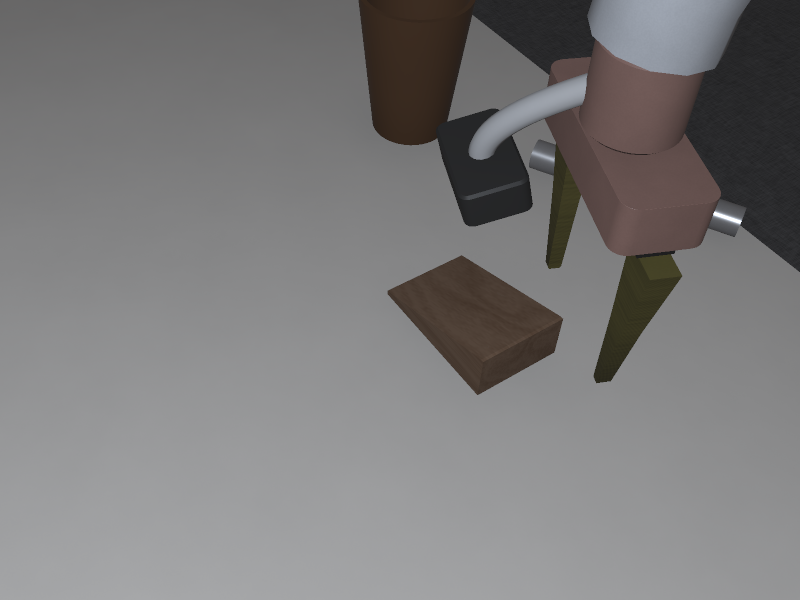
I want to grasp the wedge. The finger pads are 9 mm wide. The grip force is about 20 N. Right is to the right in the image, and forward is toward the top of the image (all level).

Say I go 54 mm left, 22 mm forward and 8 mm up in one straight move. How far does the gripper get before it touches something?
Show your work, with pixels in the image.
Path of the gripper's tip: (575, 319) to (486, 281)
Height above the table: 20 mm to 28 mm
After 44 mm, a finger hits the wedge at (522, 340).
Answer: About 44 mm
